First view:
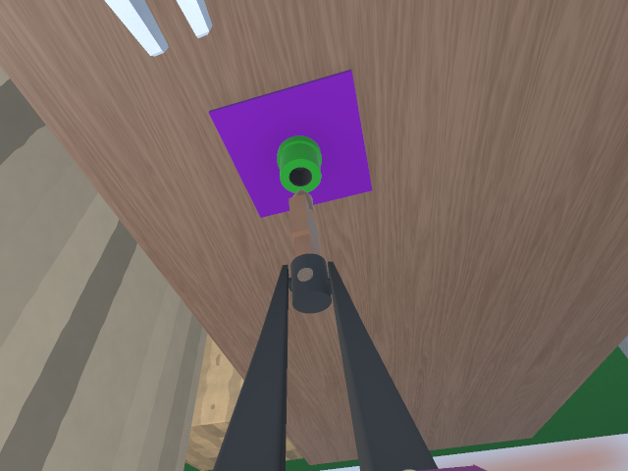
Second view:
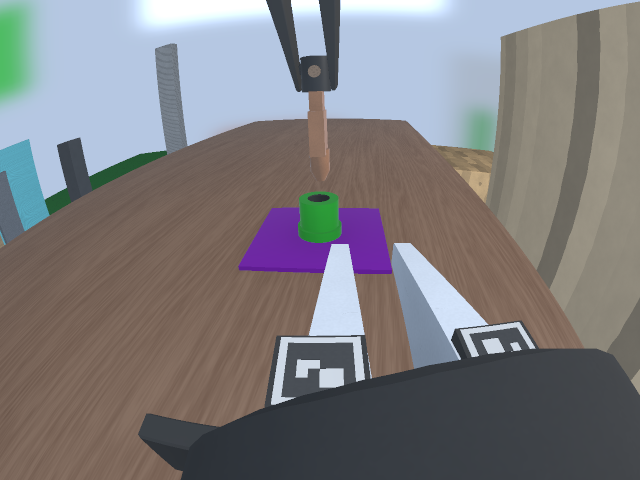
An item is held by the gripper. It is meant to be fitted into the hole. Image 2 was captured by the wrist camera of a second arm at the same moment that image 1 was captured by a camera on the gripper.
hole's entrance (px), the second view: (318, 197)
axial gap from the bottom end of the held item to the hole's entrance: 0.012 m
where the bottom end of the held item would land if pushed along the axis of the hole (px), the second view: (321, 195)
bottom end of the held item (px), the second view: (320, 180)
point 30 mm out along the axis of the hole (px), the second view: (317, 156)
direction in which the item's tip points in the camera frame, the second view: [0.04, 0.89, 0.45]
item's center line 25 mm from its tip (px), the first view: (303, 219)
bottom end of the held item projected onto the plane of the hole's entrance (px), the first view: (300, 182)

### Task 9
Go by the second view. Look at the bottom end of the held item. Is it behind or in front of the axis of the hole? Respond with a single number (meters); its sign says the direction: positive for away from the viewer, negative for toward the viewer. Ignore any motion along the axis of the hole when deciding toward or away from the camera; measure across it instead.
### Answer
0.004

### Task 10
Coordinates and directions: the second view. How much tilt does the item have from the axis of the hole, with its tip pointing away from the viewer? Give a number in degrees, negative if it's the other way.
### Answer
-2

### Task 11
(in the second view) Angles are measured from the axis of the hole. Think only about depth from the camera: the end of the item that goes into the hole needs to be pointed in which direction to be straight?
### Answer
Away from the camera
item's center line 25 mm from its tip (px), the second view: (319, 144)
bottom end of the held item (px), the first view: (301, 193)
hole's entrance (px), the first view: (300, 177)

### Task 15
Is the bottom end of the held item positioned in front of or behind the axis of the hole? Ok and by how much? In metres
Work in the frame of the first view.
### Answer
0.005 m behind

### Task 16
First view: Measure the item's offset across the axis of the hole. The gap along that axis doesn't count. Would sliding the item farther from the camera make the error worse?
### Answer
Yes
